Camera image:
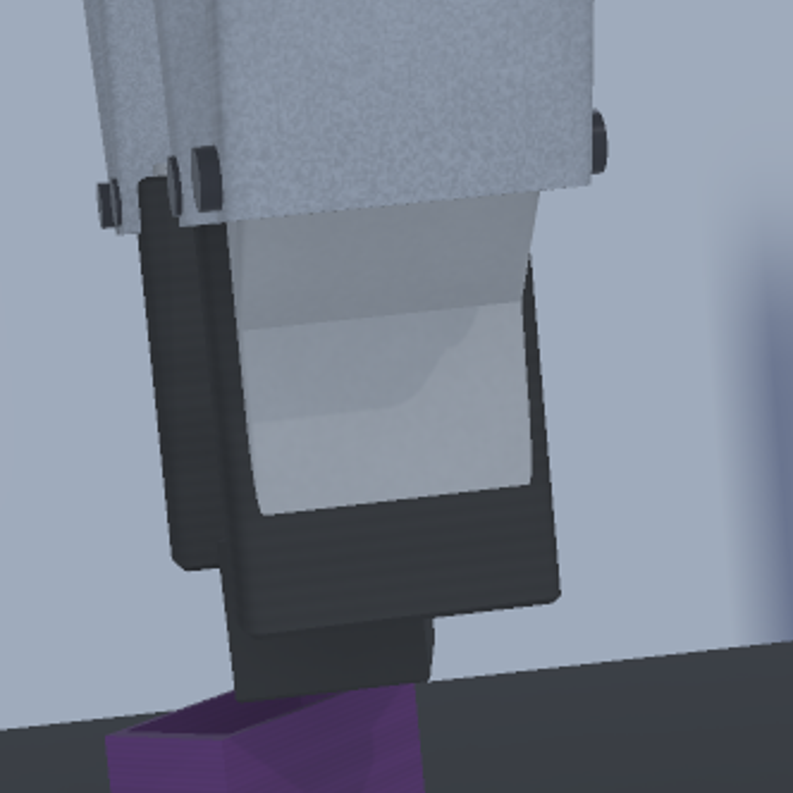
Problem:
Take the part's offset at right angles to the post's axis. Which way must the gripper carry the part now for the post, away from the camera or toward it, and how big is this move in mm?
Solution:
Toward the camera, 2.6 mm.
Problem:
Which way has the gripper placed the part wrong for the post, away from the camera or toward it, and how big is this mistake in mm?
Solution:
Away from the camera, 2.6 mm.
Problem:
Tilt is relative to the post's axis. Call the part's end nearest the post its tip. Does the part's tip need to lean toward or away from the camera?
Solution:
It needs to lean away from the camera.
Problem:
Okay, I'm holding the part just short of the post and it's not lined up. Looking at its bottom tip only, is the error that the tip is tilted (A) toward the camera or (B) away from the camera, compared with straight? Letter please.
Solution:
A
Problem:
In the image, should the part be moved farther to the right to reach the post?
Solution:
No
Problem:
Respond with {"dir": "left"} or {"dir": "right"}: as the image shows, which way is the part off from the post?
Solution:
{"dir": "right"}
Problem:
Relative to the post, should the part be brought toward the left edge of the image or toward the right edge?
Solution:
It should be brought toward the left edge.
